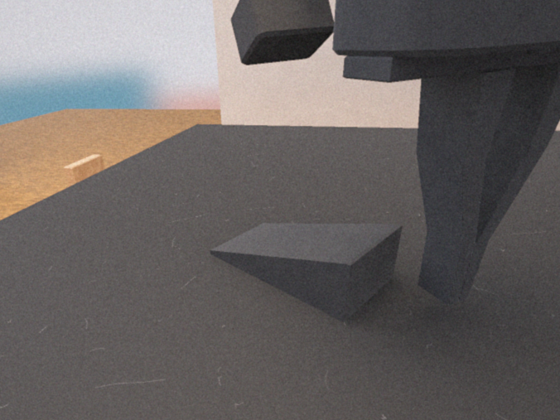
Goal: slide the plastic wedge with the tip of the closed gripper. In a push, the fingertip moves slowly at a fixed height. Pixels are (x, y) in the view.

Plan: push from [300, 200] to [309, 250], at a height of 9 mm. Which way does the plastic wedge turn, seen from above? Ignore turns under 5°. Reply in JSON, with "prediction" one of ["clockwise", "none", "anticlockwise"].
{"prediction": "anticlockwise"}
